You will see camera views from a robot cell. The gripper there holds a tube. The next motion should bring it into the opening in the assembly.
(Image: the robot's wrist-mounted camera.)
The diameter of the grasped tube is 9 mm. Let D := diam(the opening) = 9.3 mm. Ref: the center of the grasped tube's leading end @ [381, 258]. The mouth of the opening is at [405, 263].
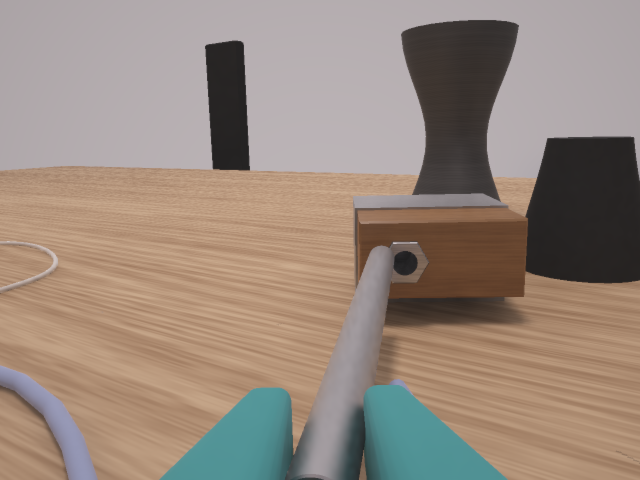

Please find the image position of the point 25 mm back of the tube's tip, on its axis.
[376, 276]
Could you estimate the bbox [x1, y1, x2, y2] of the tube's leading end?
[368, 245, 394, 270]
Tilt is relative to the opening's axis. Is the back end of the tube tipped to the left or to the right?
left
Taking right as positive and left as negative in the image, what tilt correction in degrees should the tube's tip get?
-7.2°
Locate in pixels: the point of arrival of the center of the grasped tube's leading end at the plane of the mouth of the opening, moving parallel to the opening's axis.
[379, 252]
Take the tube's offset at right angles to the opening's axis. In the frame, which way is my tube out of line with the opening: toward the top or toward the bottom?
top
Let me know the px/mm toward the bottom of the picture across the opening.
2.6
